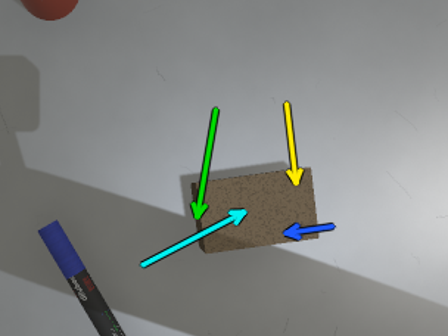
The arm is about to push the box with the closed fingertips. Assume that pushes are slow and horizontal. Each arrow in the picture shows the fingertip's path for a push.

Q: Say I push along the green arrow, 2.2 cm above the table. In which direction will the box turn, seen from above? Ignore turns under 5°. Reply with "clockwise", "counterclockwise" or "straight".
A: counterclockwise

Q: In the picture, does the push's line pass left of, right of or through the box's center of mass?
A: Left of it

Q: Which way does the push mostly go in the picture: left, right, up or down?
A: down

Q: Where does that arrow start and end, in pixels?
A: From (215, 109) to (197, 216)
